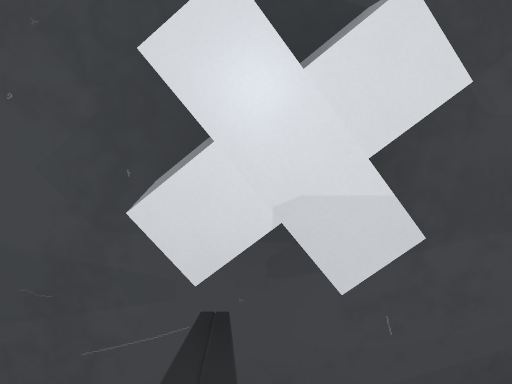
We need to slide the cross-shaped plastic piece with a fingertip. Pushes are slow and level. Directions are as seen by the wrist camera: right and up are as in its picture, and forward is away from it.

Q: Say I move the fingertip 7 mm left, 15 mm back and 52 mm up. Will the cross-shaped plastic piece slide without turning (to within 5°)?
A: No.

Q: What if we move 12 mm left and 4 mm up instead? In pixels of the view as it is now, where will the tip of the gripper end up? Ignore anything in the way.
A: (170, 307)

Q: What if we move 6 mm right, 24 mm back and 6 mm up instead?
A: (232, 329)
